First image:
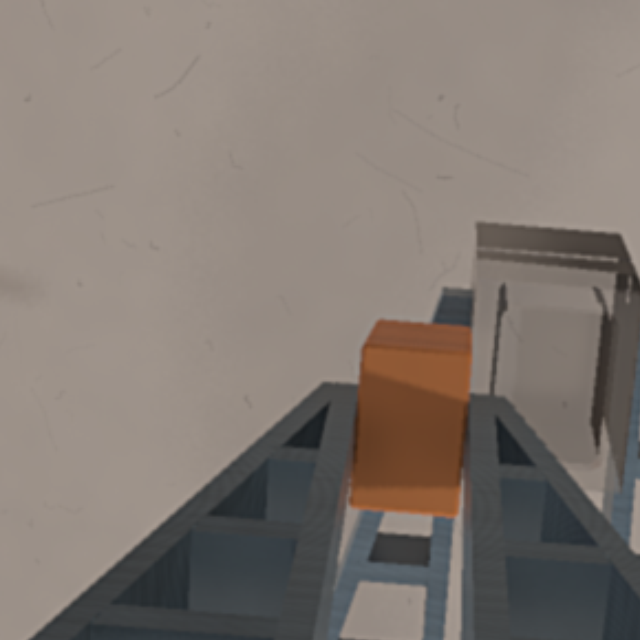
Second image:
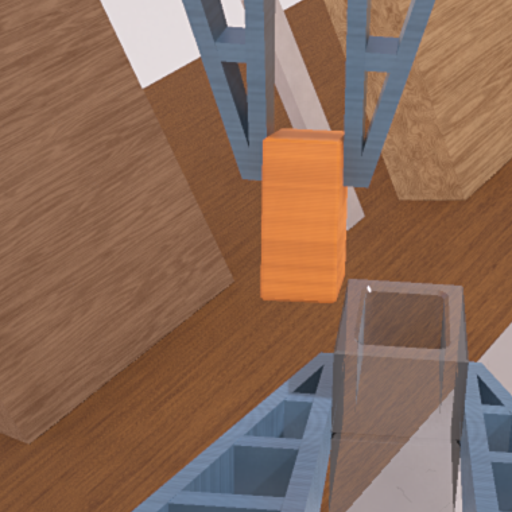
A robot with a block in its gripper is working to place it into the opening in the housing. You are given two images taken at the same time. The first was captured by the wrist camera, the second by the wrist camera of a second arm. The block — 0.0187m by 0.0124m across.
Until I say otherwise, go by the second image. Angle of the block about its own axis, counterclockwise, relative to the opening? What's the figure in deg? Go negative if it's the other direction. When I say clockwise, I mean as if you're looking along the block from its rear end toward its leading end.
0

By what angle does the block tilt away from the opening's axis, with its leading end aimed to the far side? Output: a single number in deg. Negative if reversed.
-11

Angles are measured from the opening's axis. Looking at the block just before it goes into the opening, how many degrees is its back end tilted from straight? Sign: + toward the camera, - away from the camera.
-11°

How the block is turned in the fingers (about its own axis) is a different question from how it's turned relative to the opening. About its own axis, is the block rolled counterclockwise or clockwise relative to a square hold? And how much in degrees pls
0°

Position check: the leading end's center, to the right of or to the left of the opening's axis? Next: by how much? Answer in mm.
left, 17 mm

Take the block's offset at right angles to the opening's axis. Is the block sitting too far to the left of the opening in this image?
Yes

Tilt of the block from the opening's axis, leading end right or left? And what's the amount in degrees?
0°
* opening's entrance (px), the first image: (550, 388)
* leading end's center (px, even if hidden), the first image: (418, 394)
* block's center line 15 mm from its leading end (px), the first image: (413, 413)
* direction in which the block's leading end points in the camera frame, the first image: [0.02, -0.04, 1.00]
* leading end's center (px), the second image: (304, 287)
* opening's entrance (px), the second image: (403, 315)
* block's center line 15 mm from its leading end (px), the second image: (306, 202)
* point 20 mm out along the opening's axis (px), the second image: (410, 208)
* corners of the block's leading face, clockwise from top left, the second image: (279, 273), (342, 276), (333, 303), (263, 300)
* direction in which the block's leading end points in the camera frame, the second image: [-0.04, 0.98, 0.20]
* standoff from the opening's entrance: 5 mm
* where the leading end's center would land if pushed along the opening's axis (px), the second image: (304, 311)
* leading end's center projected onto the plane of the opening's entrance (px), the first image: (419, 382)

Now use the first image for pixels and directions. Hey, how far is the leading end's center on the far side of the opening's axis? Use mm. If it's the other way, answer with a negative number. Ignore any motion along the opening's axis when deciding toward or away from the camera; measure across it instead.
-1

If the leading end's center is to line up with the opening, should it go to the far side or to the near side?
far side
